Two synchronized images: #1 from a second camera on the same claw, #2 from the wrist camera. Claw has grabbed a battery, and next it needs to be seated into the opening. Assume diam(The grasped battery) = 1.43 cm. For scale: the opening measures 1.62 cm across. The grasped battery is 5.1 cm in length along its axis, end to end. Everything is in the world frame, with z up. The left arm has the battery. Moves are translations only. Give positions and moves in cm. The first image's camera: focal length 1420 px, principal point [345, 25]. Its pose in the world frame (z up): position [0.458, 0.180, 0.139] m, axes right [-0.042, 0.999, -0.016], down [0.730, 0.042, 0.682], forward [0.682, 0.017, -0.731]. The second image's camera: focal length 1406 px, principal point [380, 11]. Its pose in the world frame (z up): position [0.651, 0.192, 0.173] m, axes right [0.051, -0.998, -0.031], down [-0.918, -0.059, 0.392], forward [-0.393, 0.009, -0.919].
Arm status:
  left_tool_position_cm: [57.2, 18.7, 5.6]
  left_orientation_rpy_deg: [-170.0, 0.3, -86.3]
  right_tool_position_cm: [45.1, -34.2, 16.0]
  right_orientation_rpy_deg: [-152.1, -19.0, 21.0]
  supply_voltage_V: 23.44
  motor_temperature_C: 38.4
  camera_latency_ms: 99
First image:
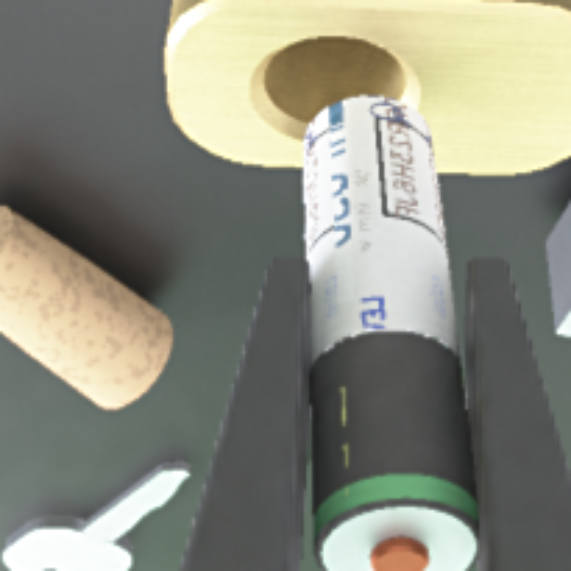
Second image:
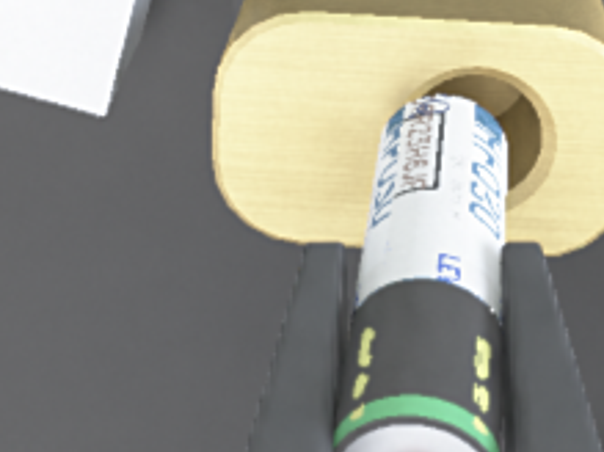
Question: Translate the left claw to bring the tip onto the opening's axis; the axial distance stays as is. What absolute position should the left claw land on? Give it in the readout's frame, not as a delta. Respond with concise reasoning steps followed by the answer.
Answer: Now at [57.2, 18.7, 5.6]
Move by [-0.2, -0.4, 0.0]
x: 57.2 - 0.2 = 57.0
y: 18.7 - 0.4 = 18.3
z: 5.6 + 0.0 = 5.6
Answer: [57.0, 18.3, 5.6]
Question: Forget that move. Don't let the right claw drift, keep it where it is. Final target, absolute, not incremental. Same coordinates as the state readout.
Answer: [45.1, -34.2, 16.0]
